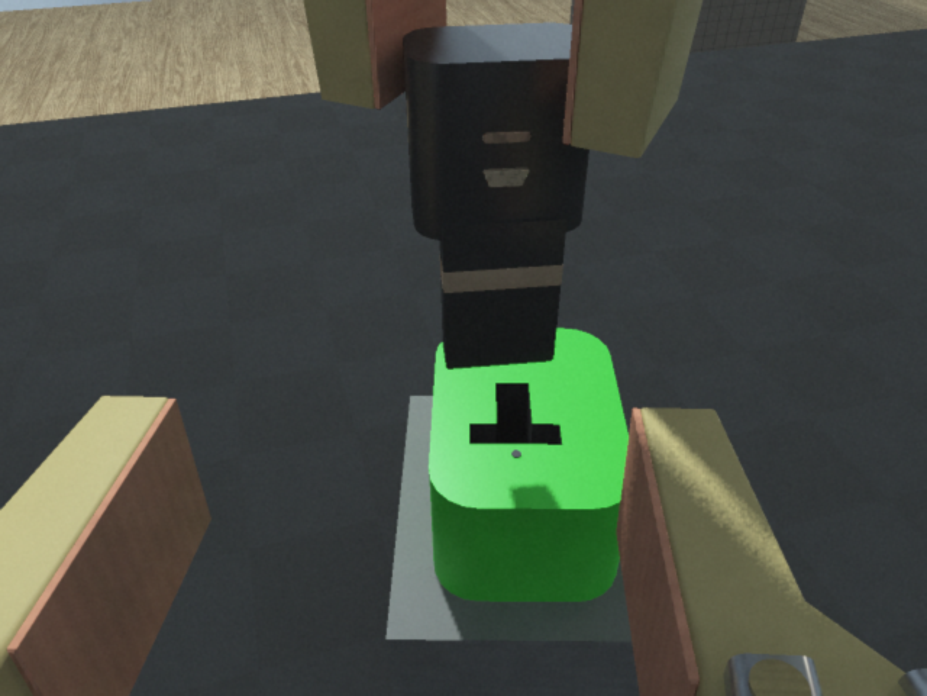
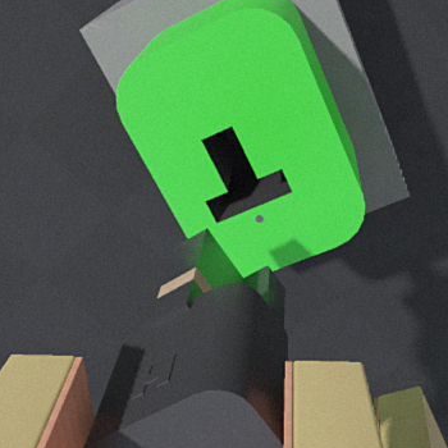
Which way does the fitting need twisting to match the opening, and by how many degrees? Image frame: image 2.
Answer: Clockwise, 7°
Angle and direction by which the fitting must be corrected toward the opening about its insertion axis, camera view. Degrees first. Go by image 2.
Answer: 7° clockwise
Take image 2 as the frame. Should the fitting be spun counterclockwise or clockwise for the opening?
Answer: Clockwise
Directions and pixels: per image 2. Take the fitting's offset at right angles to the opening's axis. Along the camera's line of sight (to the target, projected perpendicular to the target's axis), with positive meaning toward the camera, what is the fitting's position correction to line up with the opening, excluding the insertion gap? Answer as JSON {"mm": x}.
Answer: {"mm": 10}
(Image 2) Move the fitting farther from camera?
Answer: No
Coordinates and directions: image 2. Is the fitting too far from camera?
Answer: Yes
